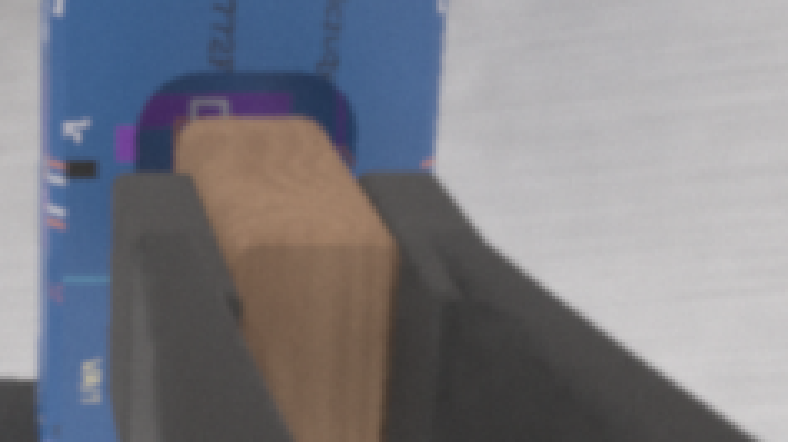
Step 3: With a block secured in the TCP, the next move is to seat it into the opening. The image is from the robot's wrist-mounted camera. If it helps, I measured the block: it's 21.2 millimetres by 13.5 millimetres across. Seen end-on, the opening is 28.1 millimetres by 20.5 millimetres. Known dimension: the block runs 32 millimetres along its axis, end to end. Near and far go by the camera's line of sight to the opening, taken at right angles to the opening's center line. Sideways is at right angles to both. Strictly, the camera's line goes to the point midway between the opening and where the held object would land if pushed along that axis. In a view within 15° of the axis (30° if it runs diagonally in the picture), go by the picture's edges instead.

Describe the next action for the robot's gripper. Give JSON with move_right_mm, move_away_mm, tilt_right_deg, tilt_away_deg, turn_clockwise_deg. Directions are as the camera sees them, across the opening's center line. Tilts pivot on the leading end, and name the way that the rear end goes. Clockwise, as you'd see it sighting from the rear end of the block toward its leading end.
{"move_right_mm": 0.0, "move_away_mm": 0.0, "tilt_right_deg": 0, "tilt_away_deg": 0, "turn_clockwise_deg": 0}

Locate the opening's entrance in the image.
(242, 216)

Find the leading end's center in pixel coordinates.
(246, 225)

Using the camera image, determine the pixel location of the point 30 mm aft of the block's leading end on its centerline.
(303, 354)

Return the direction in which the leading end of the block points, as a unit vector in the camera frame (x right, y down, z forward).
[0.01, -0.31, 0.95]

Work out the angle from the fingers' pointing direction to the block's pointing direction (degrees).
0.0°

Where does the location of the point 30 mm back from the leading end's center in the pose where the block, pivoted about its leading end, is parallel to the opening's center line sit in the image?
(303, 354)
